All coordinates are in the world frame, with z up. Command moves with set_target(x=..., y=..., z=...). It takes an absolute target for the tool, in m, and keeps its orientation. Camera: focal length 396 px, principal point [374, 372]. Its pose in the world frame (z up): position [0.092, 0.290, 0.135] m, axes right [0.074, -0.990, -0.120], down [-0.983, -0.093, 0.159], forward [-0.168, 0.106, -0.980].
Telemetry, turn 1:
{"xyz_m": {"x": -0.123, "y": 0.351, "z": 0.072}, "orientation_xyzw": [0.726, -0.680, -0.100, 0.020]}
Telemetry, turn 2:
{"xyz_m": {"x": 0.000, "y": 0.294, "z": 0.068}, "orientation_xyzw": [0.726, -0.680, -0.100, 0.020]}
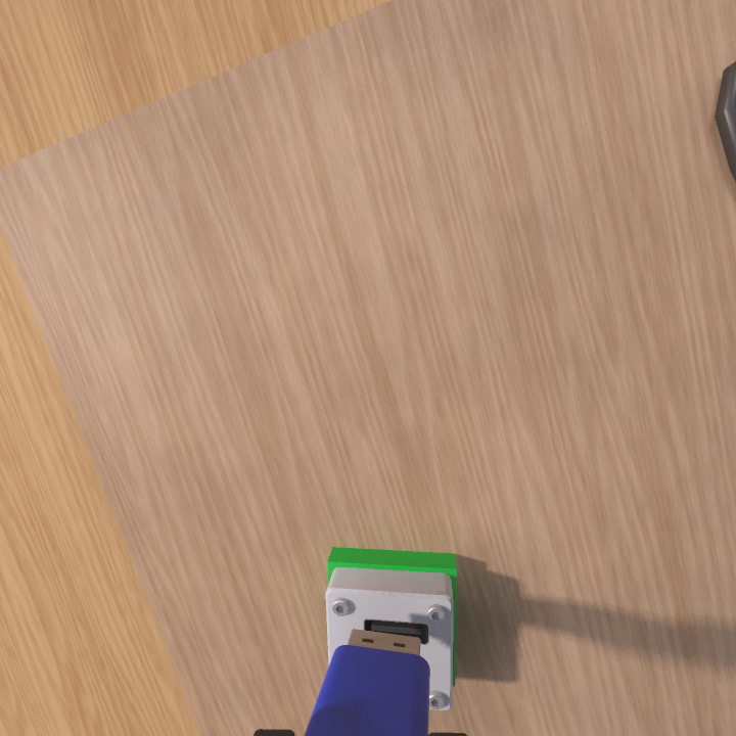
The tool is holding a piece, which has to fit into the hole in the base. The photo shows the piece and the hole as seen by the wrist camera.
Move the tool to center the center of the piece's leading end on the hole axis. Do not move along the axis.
set_target(x=-0.008, y=0.291, z=0.068)

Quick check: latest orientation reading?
[0.726, -0.680, -0.100, 0.020]
